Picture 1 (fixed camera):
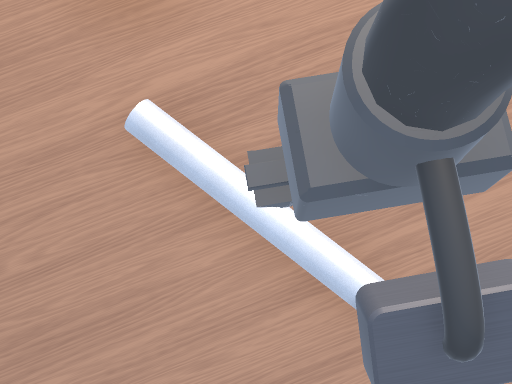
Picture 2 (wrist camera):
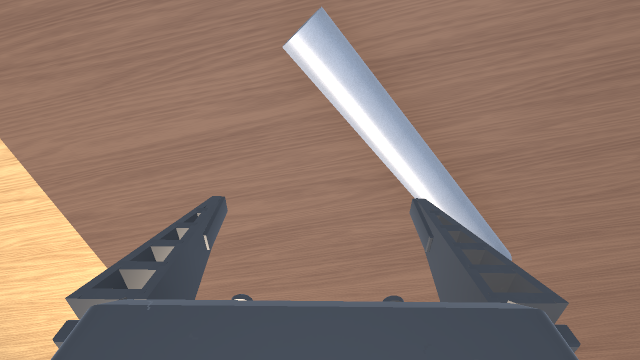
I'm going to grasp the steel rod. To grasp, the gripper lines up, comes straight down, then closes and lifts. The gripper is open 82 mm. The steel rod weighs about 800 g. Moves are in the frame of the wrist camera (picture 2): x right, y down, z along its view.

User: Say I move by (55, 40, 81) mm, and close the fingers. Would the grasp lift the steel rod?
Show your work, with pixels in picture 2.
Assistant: Open fingertips: (338, 250) and (452, 251)
Their height above the table: 13 mm
Way in: a finger hits the steel rod at (465, 253).
Answer: No

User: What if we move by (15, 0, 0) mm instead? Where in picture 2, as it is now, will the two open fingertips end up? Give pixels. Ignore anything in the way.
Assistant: (259, 203) and (443, 205)

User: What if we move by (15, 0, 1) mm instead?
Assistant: (261, 203) and (444, 205)

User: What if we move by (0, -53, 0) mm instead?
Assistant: (226, 84) and (410, 87)
